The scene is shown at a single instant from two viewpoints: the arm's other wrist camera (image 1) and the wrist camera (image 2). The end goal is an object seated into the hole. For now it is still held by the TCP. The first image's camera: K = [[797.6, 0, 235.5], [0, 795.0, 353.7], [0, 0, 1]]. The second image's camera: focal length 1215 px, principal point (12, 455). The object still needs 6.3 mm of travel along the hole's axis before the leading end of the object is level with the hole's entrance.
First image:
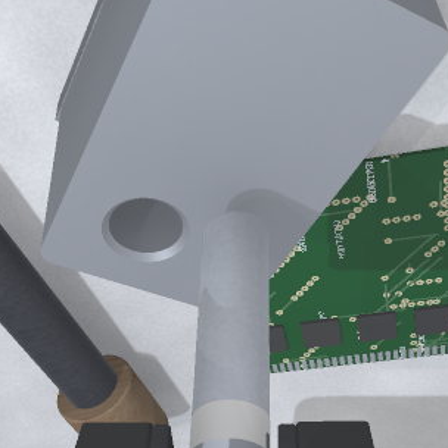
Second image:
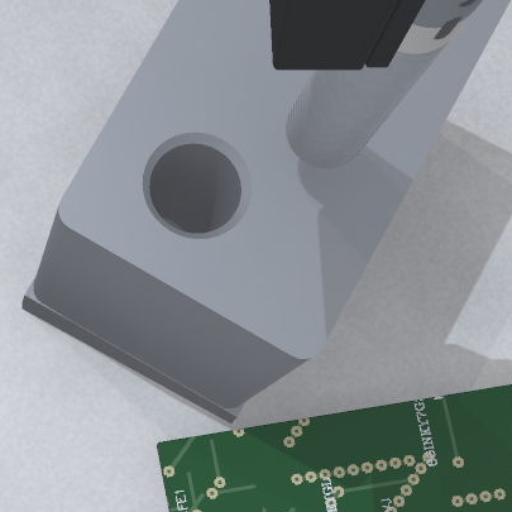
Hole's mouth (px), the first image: (145, 231)
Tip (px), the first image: (235, 232)
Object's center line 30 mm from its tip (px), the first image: (231, 404)
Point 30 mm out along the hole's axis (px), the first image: (140, 388)
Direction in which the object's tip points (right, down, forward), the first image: [0.02, -0.81, 0.59]
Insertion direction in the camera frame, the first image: [-0.05, -0.79, 0.61]
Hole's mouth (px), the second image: (197, 185)
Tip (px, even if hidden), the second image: (323, 132)
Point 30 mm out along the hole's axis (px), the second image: (263, 80)
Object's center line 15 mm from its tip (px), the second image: (359, 80)
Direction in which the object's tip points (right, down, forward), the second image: [0.00, 0.10, 0.99]
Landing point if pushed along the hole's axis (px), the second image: (307, 152)
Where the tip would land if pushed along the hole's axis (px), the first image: (233, 203)

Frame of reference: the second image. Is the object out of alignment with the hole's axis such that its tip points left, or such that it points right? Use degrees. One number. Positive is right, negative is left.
3.9

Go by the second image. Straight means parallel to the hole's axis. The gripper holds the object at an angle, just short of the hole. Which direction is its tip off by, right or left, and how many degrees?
Right, 3.9 degrees

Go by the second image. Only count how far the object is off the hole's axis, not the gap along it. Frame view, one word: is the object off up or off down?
up

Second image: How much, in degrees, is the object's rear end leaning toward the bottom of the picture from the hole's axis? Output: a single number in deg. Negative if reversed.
1.3

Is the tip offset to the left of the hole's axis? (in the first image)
No

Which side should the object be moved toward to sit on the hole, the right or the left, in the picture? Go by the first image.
left

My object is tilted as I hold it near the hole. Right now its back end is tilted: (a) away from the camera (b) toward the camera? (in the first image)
a

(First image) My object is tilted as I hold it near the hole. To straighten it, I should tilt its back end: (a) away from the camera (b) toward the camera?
b
